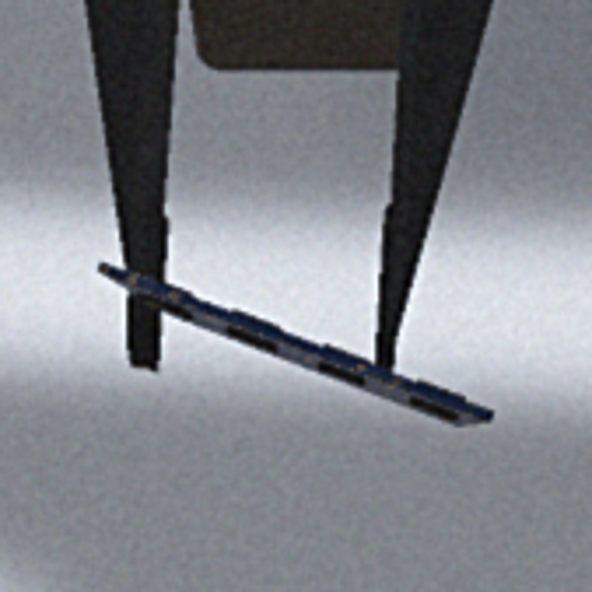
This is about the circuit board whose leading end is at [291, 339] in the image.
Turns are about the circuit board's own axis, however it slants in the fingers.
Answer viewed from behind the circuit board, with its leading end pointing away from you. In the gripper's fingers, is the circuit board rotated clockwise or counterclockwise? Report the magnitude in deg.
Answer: 17.9° counterclockwise
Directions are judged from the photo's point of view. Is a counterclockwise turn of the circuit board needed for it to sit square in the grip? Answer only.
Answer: yes
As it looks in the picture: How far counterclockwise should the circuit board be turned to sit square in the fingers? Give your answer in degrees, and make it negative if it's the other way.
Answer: 17.9
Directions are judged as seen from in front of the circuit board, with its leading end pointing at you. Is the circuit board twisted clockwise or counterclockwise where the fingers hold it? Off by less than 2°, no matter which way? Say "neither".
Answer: clockwise
